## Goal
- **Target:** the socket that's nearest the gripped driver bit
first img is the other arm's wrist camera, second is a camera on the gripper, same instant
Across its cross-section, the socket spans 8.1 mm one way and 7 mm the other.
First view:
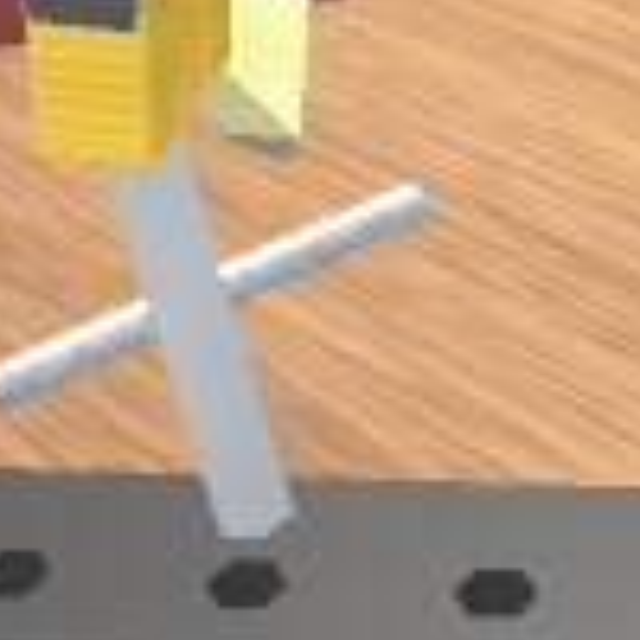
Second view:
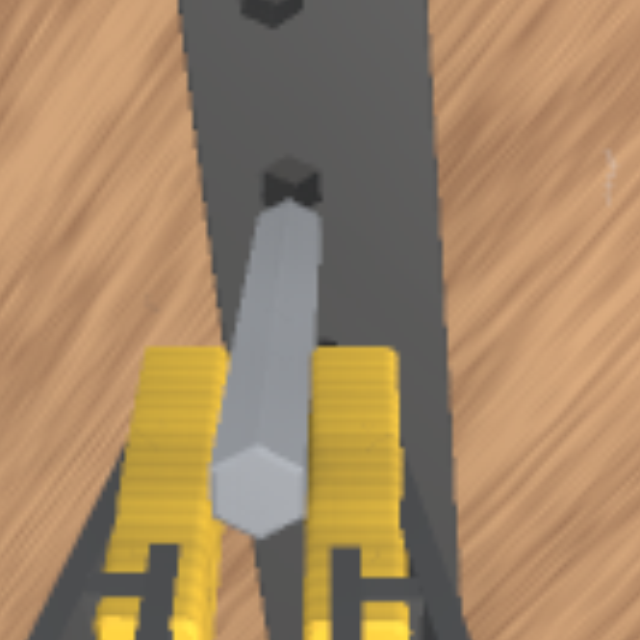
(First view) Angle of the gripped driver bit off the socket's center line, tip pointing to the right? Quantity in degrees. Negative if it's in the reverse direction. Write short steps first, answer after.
Tip at (256, 518)
30 mm back along its center line: (164, 230)
If it were straight, that would be at (215, 229)
The difference has a component of 50.4 px to the left
At about 12.04 px/mm, that's 50.4 / 12.04 = 4.2 mm
Its tail end leans asin(4.2 / 30) = 8° that way, so its tip points to the right
Answer: 8
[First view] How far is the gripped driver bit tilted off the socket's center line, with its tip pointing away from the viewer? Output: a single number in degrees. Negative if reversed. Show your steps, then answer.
If it were straight, the gripped driver bit would be seen about 53° from end-on
It's seen about 57° from end-on
Its tail end leans 57 - 53 = 4° away from the viewer, so its tip points toward the viewer
Answer: -4
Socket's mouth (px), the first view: (246, 584)
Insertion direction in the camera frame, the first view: [0.03, 0.81, 0.59]
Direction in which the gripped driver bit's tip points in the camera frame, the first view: [0.17, 0.81, 0.56]
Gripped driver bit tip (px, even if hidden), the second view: (289, 231)
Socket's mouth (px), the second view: (290, 187)
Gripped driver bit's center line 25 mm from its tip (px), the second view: (279, 310)
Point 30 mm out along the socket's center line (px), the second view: (279, 314)
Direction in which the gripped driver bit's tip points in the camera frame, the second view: [-0.03, -0.28, 0.96]
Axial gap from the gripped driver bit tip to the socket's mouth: 7.9 mm
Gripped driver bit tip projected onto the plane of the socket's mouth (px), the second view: (291, 201)
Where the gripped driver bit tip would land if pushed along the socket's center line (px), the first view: (266, 585)
